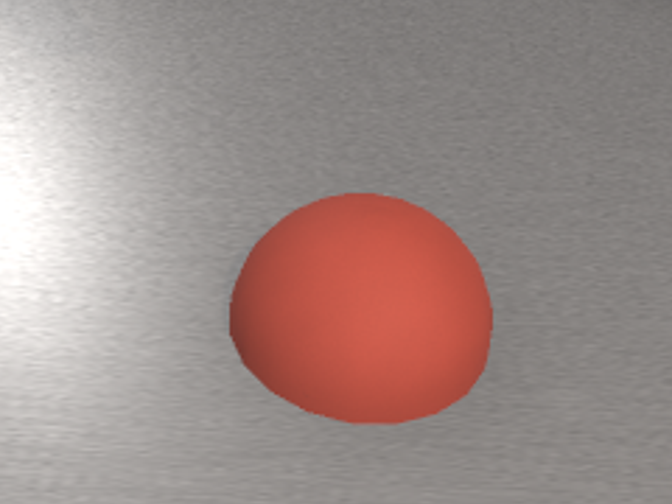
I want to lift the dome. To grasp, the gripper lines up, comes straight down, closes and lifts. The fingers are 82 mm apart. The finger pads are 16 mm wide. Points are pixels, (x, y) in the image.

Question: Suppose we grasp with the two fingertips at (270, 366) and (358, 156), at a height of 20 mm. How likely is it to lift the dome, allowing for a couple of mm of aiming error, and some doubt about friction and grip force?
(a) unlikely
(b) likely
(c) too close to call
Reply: a
